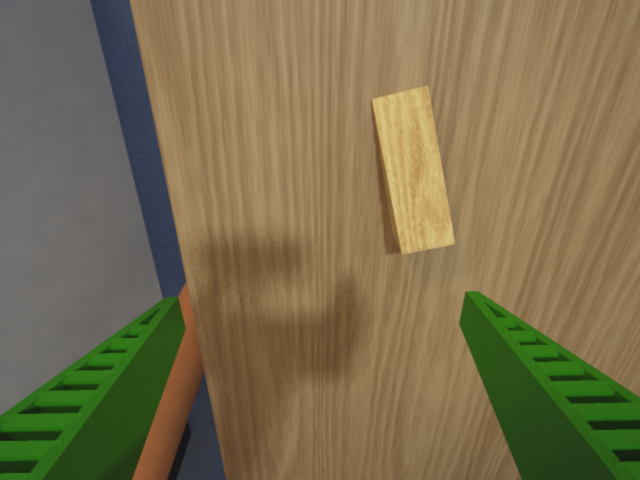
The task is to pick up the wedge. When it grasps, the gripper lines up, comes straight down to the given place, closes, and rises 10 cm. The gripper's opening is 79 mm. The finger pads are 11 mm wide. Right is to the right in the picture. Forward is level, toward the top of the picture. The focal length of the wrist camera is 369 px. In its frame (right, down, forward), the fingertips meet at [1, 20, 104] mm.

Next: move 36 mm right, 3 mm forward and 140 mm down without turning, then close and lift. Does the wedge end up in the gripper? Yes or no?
No

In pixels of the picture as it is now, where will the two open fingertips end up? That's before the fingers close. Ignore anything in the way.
[313, 162] and [441, 159]

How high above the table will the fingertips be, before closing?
13 mm
